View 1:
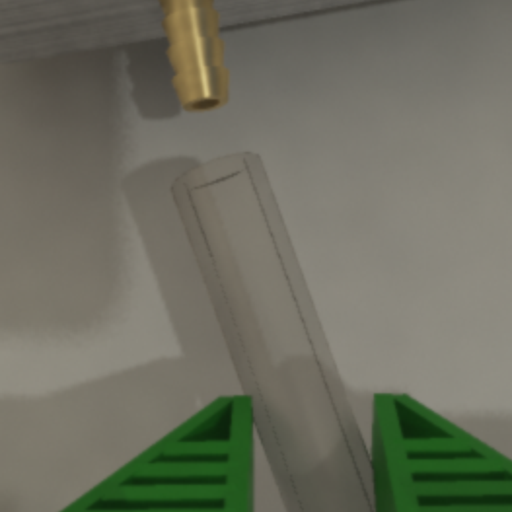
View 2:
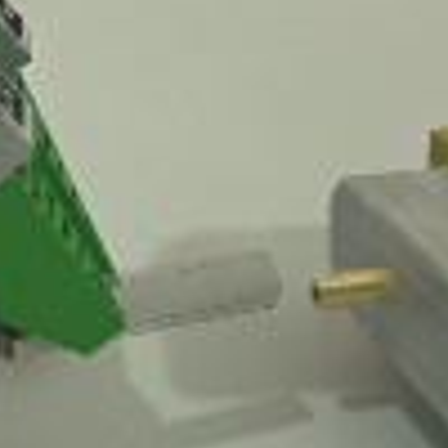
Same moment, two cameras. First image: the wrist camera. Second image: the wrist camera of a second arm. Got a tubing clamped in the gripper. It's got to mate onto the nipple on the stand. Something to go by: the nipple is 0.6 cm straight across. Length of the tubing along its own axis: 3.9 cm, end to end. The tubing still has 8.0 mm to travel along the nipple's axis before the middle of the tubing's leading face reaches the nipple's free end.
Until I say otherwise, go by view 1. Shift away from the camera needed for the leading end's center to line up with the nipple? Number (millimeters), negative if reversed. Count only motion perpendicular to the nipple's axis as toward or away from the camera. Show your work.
View 1: leading end at (214, 171), nipple at (205, 104)
View 2: leading end at (265, 277), nipple at (315, 294)
Let g be the gap along the axis, d the offset away from view 1's camera, and s the offset to the right in view 1
s ≈ -0.3 mm
In view 1 it looks 6.5 mm out along the axis: 0.95 g + 0.3 d = 6.5
In view 2 it looks -3.5 mm across the axis (down is positive): 0.89 d + 0.45 s = -3.5
Solving: g = 8.0 mm, d = -3.8 mm
Answer: 3.8
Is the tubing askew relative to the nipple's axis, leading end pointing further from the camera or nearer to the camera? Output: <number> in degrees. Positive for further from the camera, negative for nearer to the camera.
1
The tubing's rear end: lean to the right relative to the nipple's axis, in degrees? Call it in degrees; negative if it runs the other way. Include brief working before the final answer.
Leading end at (214, 171)
30 mm back along its center line: (318, 457)
If it were straight, that would be at (268, 470)
The difference has a component of 51.7 px to the right
At about 10.22 px/mm, that's 51.7 / 10.22 = 5.1 mm
Its rear end leans asin(5.1 / 30) = 10° that way, so its leading end points to the left
Answer: 10
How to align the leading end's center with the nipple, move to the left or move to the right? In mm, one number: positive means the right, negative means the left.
0.3
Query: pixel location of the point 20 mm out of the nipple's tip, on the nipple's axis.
(239, 296)
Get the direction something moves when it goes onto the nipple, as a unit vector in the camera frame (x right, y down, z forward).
[-0.18, -0.98, 0.03]
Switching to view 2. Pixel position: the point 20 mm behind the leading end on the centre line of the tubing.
(144, 300)
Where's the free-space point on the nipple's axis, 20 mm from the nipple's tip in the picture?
(189, 310)
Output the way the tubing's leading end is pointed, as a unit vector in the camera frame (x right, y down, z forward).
[0.88, -0.13, 0.46]
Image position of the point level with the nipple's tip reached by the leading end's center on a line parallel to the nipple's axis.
(315, 270)
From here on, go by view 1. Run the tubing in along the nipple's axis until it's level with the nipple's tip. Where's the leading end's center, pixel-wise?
(200, 93)
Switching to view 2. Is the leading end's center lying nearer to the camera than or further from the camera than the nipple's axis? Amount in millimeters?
Nearer, 1.4 mm
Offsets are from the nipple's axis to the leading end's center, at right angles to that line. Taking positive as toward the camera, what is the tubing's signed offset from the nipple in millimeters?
+1.4 mm
